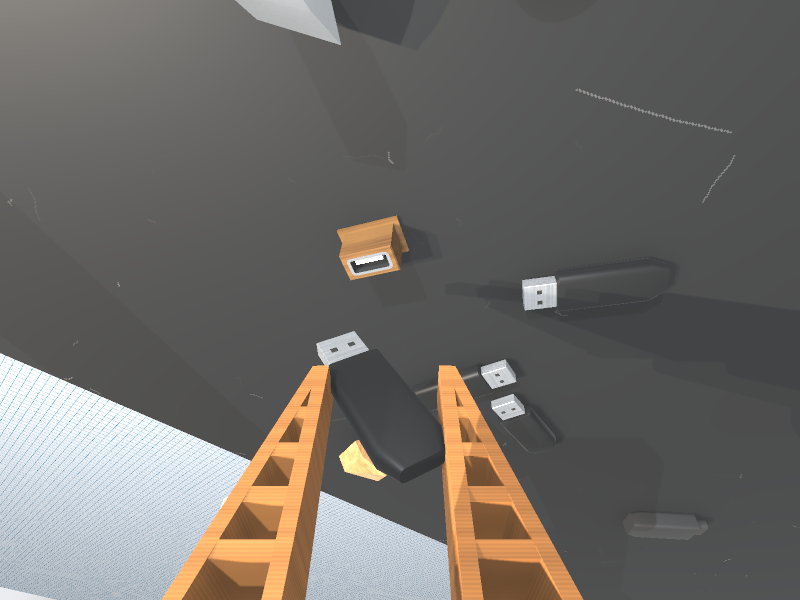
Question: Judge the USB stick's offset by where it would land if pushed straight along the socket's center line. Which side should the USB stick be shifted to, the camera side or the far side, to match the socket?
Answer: The camera side, 8 mm.
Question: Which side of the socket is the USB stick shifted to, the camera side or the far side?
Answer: The far side, 8 mm.
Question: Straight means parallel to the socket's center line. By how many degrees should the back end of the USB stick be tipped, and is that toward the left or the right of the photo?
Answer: 28°, toward the left.
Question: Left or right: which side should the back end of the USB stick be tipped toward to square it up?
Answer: Left
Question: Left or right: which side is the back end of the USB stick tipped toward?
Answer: Right
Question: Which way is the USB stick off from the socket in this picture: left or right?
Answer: left
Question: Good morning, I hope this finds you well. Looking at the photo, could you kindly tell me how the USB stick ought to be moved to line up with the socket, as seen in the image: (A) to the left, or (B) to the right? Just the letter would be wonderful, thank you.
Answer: B
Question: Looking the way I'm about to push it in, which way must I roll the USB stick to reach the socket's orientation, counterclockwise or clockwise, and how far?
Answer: Counterclockwise, 18°.
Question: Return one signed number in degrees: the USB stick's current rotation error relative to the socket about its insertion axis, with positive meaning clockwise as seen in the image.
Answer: 18
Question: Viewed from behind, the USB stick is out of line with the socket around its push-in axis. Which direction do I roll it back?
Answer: Counterclockwise
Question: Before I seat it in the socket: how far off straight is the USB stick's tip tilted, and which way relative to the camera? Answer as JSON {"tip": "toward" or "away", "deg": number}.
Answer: {"tip": "away", "deg": 18}
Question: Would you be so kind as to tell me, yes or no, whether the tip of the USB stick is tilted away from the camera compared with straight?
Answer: Yes
